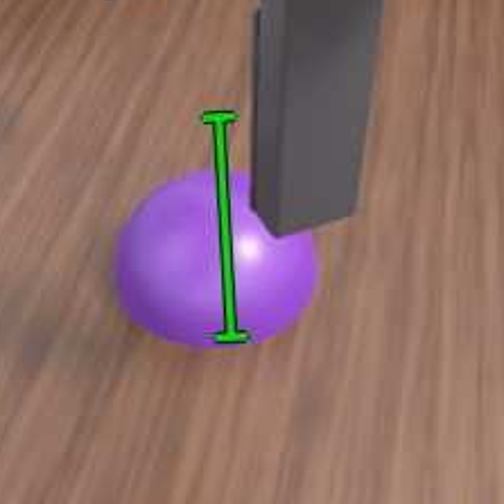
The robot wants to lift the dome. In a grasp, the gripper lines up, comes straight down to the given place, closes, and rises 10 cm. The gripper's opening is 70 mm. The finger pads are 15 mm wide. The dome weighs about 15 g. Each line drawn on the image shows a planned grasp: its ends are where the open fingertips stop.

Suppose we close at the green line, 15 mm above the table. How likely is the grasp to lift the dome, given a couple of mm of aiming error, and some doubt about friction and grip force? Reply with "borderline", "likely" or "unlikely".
unlikely
